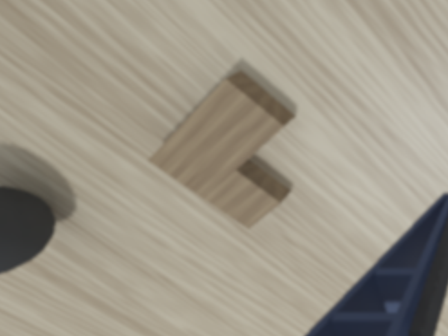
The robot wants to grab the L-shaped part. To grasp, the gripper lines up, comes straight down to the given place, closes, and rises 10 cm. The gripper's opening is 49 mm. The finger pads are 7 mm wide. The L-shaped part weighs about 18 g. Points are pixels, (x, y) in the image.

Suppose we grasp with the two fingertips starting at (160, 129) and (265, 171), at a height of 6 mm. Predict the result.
It's held firmly, and lifts cleanly.
